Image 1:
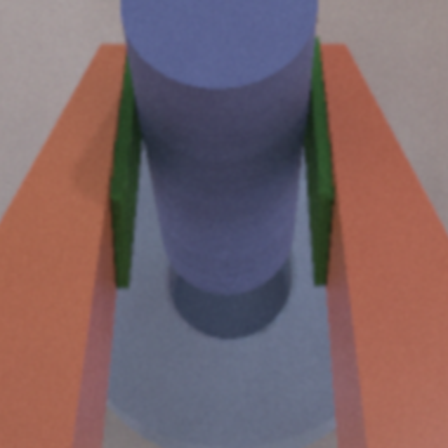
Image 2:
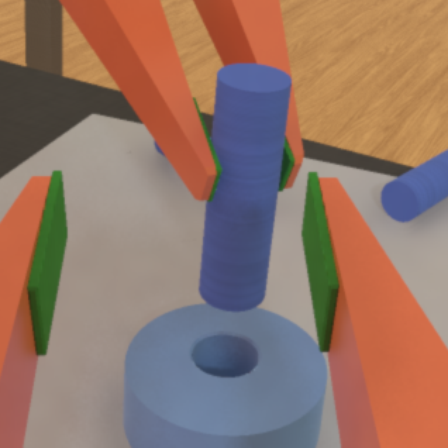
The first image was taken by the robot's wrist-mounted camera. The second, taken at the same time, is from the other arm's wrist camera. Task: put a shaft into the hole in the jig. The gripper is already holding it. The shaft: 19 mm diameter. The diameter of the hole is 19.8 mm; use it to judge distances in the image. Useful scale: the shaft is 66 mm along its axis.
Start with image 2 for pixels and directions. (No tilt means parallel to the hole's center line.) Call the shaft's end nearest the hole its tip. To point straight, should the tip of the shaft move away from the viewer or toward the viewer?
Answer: toward
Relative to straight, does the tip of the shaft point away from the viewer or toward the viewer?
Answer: away
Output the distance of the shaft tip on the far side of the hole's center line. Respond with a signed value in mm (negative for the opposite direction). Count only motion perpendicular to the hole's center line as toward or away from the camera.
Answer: -0.8
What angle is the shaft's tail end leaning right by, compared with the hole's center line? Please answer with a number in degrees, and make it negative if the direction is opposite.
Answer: 1.1
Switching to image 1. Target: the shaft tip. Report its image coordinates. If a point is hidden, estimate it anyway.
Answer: (228, 228)
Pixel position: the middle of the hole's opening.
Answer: (230, 274)
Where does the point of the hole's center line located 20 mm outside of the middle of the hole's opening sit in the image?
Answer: (228, 238)
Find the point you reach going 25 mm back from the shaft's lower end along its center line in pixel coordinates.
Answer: (225, 161)
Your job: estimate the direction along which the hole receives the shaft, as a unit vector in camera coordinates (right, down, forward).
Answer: [-0.05, 0.49, 0.87]
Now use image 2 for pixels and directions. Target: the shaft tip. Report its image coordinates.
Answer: (232, 290)
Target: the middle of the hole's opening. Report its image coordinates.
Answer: (225, 353)
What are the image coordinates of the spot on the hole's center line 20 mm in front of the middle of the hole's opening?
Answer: (230, 296)
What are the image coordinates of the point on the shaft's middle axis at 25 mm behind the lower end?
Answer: (240, 215)
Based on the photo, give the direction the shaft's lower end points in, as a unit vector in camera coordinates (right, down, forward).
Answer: [-0.10, 0.91, 0.41]
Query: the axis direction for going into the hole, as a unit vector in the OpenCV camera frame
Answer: [-0.08, 0.92, 0.37]
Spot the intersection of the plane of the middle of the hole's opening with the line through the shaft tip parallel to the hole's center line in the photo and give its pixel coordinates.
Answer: (226, 355)
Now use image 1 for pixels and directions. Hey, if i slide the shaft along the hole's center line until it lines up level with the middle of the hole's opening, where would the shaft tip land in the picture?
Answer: (229, 269)
